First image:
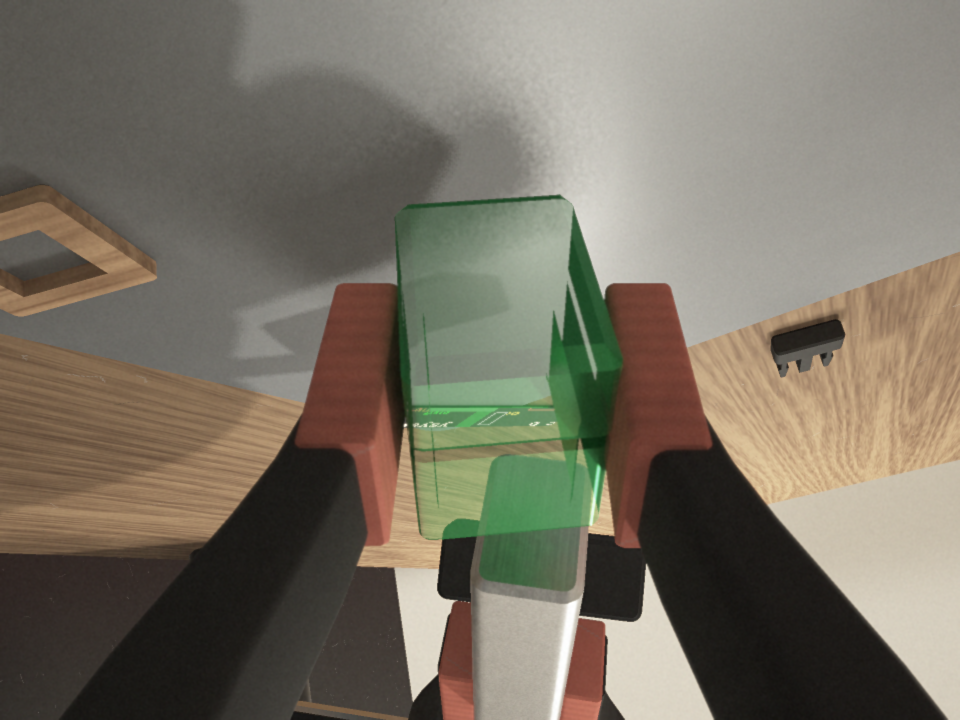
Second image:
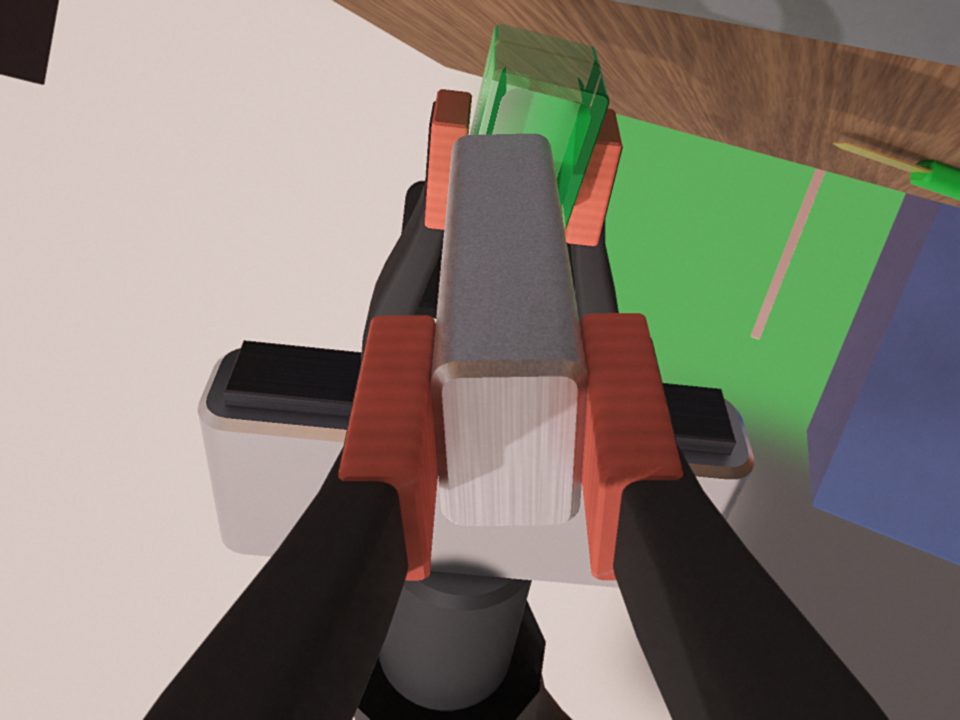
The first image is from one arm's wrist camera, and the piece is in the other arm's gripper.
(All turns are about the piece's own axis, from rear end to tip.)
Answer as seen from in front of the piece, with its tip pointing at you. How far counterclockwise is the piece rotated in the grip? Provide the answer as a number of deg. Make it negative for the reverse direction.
0
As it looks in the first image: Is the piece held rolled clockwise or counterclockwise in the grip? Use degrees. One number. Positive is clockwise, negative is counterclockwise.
0
